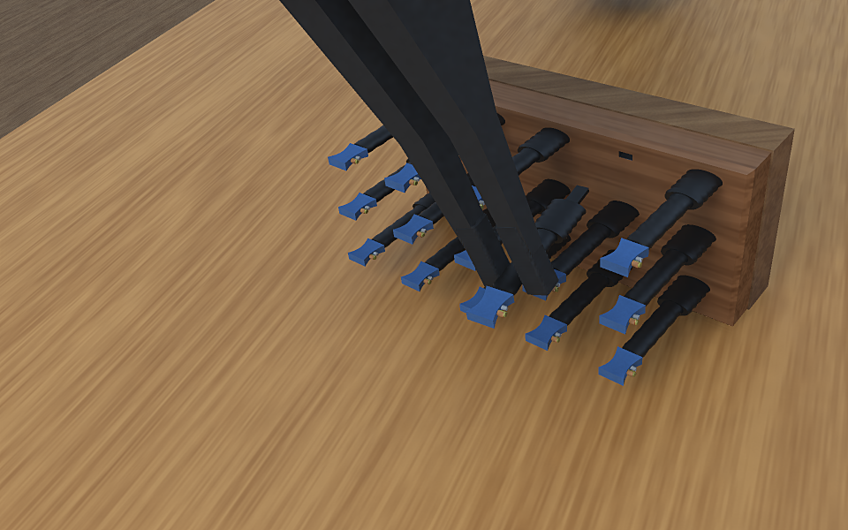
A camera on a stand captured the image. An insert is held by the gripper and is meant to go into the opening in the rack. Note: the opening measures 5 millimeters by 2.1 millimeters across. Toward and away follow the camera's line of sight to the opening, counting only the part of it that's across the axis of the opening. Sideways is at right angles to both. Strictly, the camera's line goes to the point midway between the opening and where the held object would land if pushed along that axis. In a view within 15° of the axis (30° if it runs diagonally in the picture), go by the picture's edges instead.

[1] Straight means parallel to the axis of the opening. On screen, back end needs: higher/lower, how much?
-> Higher, 8°
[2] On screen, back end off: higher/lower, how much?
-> Lower, 8°
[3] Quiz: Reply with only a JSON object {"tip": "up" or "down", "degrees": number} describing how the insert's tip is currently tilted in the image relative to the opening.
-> {"tip": "up", "degrees": 8}
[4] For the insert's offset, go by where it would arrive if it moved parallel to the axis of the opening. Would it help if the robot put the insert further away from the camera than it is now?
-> No
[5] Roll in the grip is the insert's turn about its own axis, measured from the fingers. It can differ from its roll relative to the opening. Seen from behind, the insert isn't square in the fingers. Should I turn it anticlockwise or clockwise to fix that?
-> anticlockwise
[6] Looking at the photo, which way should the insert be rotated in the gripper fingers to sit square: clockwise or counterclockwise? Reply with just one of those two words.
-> counterclockwise
